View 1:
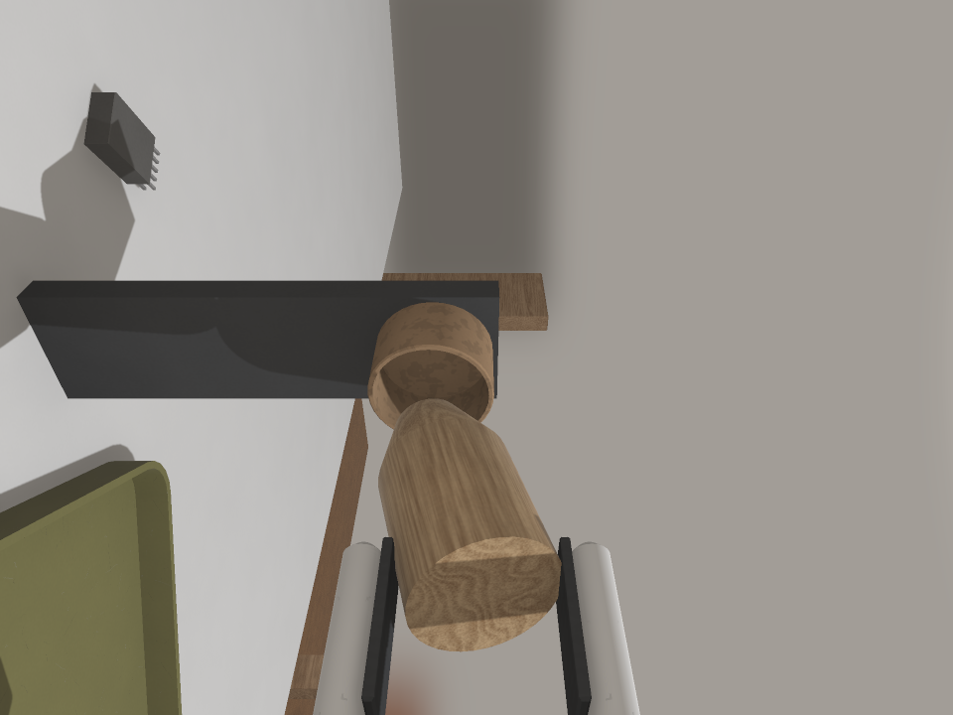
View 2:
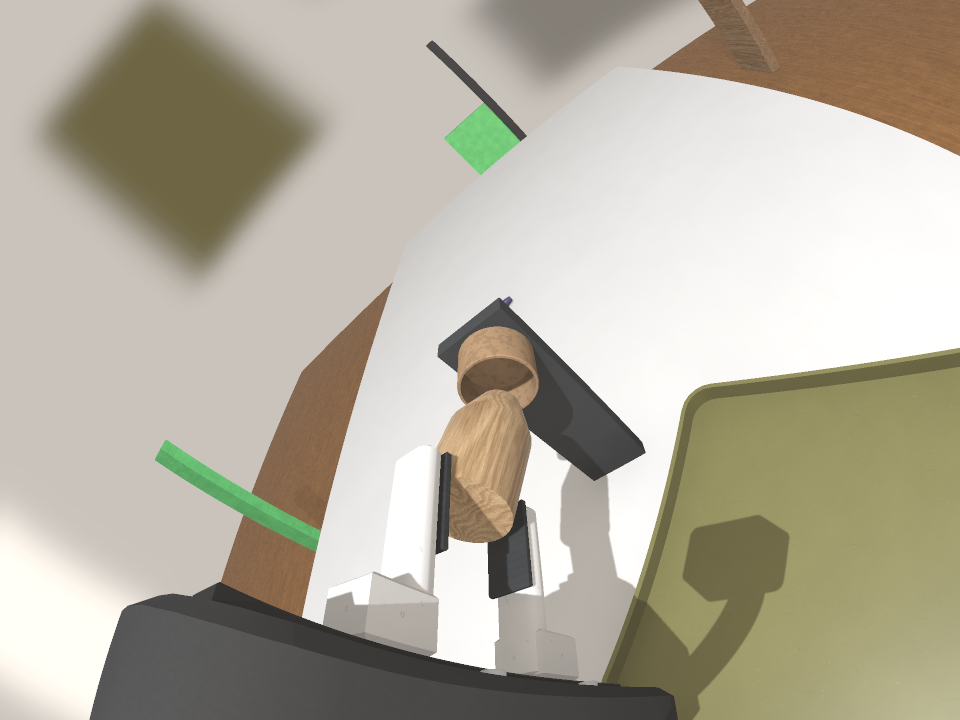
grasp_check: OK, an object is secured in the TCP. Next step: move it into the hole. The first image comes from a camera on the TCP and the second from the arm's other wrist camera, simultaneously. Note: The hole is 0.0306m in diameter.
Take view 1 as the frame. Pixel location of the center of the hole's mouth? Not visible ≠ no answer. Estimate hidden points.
(430, 396)
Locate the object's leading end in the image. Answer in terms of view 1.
(428, 426)
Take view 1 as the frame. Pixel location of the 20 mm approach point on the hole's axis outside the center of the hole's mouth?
(426, 451)
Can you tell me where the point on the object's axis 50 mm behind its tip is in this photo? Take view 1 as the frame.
(482, 585)
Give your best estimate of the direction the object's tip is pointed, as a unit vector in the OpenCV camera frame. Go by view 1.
[-0.26, -0.51, 0.82]
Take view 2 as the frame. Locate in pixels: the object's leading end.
(499, 407)
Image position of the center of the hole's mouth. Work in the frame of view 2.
(498, 387)
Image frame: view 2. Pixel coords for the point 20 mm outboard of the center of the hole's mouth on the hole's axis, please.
(500, 423)
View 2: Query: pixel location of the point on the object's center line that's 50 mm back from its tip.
(464, 505)
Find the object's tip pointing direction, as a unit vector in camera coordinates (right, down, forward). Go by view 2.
[0.25, -0.50, 0.83]
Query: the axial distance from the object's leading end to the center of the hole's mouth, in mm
11.5 mm
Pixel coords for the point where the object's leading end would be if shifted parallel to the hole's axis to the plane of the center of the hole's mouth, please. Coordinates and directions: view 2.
(498, 387)
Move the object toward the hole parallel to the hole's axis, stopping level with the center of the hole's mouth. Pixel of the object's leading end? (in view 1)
(431, 396)
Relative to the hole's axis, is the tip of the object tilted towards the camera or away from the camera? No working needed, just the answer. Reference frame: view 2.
away
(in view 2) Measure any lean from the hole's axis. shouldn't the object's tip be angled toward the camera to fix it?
yes
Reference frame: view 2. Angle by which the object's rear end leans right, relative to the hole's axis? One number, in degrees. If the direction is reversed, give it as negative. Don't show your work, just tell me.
-14
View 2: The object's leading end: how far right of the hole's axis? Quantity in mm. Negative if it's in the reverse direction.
0.0
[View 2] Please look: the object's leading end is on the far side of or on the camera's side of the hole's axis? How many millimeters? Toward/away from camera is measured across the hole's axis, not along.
camera's side, 0.1 mm
